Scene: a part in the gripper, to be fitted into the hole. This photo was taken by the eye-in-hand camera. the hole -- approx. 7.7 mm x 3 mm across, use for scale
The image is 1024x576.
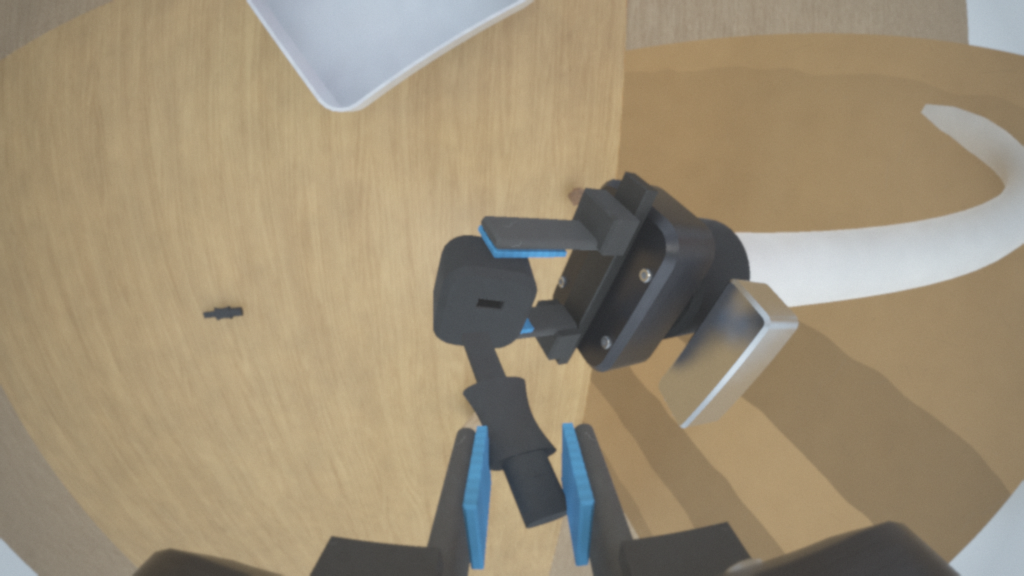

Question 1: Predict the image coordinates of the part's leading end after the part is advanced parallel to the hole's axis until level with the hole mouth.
(469, 290)
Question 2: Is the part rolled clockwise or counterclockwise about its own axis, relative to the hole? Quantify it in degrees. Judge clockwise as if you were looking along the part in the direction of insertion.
Counterclockwise, 3°
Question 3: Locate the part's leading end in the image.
(474, 334)
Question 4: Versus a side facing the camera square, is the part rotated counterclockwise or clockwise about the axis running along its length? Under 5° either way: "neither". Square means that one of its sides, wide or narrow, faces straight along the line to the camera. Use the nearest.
Clockwise
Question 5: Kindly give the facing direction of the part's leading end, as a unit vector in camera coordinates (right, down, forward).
[-0.34, -0.66, 0.67]
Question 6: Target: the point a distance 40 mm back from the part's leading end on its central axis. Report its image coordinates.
(532, 479)
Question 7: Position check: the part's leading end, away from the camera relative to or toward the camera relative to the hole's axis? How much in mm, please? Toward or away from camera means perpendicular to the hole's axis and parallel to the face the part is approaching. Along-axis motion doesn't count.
Toward, 6.7 mm
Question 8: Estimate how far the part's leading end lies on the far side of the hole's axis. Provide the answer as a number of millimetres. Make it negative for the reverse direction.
-6.7
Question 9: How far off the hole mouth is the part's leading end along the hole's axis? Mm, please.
17.6 mm
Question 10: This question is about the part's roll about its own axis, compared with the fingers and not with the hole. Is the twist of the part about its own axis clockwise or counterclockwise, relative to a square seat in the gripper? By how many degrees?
Clockwise, 17°
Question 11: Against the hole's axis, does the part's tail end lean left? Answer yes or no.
No
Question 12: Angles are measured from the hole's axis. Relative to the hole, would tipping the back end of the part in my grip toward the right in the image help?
No
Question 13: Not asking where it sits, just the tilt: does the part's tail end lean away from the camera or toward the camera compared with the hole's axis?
Away
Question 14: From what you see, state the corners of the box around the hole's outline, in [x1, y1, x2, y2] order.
[476, 299, 503, 309]
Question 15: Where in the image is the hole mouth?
(490, 304)
